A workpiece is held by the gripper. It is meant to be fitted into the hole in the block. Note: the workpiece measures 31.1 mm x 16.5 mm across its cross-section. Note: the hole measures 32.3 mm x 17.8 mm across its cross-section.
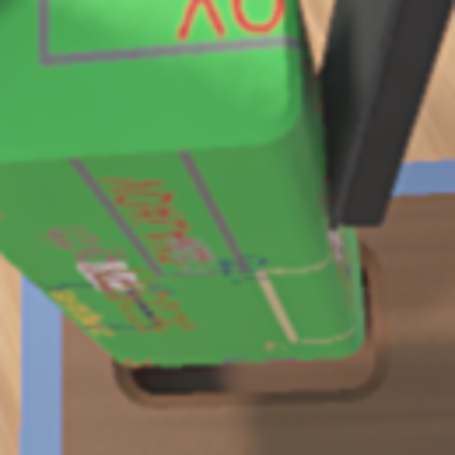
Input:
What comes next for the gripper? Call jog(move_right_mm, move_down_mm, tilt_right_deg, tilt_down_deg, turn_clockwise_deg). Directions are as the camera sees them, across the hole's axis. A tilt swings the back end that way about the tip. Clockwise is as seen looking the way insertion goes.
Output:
jog(-0.2, -0.2, 0, 0, 0)
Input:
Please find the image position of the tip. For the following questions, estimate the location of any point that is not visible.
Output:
(233, 295)
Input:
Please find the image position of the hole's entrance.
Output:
(247, 321)
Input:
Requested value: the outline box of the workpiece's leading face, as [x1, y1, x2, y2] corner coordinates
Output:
[114, 229, 359, 361]
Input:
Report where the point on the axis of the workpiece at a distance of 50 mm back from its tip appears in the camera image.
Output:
(165, 182)
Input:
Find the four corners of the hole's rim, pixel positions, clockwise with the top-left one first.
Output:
(125, 261), (366, 248), (376, 385), (128, 394)
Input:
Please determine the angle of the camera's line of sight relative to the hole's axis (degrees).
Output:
12.8°
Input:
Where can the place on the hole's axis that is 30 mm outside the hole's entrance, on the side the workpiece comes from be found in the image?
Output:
(217, 270)
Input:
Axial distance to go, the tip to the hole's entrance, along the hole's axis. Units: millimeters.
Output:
Unclear when looking along the axis: about 12 to 35 mm. A look from the side would settle it.
